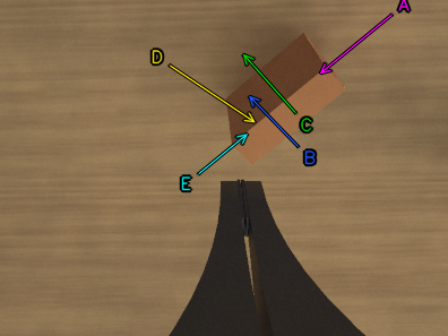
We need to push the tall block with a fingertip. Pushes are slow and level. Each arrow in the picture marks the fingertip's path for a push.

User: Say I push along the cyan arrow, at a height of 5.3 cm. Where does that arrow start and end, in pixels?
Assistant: From [198, 173] to [246, 134]

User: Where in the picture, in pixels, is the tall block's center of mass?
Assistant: [279, 94]

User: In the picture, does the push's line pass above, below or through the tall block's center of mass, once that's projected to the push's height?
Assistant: Through it

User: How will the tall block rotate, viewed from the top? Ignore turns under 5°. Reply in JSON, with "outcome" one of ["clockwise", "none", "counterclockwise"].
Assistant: {"outcome": "none"}
